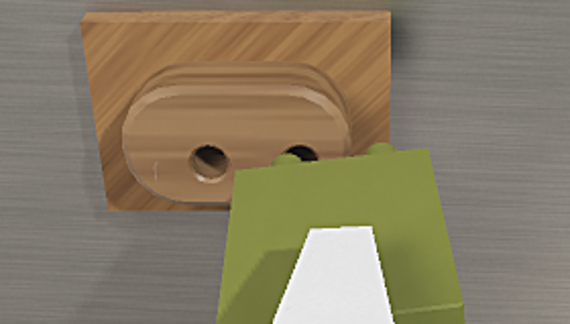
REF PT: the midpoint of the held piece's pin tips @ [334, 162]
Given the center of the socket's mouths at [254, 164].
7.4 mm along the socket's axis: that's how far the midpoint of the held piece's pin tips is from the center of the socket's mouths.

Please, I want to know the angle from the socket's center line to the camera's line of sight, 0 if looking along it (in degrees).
27

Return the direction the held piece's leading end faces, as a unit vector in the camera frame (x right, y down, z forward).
[-0.05, -0.54, 0.84]

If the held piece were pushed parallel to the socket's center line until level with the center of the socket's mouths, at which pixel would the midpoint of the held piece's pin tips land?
[335, 145]

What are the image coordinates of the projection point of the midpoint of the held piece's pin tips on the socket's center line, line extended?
[251, 181]

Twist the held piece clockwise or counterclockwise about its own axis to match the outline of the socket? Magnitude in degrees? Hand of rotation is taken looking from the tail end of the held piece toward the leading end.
6 degrees clockwise

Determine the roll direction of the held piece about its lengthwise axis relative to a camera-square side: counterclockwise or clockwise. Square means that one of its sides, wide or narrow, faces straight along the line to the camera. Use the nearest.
counterclockwise

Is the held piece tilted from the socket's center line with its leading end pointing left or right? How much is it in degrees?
2 degrees left

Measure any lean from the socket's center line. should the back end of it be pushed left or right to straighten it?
left

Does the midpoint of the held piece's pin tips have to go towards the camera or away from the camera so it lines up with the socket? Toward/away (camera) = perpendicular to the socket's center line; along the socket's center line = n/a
away
